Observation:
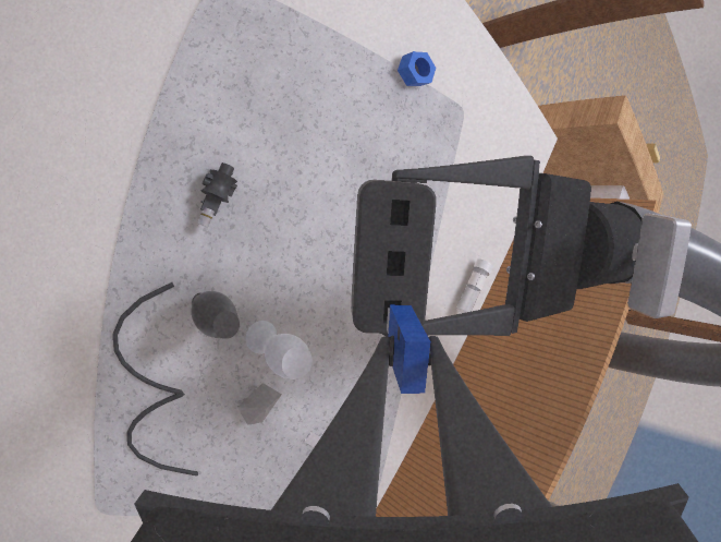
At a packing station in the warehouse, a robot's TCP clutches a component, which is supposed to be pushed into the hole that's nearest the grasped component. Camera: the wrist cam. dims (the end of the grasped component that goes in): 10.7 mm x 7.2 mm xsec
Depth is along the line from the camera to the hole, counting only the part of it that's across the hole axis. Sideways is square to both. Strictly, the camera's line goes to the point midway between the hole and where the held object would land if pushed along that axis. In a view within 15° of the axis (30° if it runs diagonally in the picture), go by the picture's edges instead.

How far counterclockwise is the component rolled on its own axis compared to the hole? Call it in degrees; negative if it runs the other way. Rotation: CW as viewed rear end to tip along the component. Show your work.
Across its tip, its midline runs from [387, 317] to [401, 318]
Matched to the hole, that would run from [387, 317] to [401, 318]
So it's rolled about 0°
=> 0

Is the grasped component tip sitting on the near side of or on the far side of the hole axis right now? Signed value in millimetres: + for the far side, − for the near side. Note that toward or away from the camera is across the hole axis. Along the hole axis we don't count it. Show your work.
Tip at [394, 318], hole at [392, 312]
Gap along the axis ≈ 7.6 mm
Pushed straight in, it lands at [392, 312]
Its miss has a component of 0.4 px to the far side
Scale that way ≈ 1.93 px/mm
Offset = 0.4 / 1.93 = 0.2 mm
=> 0.2
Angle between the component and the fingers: 10°
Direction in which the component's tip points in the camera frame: [-0.18, -0.24, 0.95]
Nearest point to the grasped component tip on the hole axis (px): [394, 317]
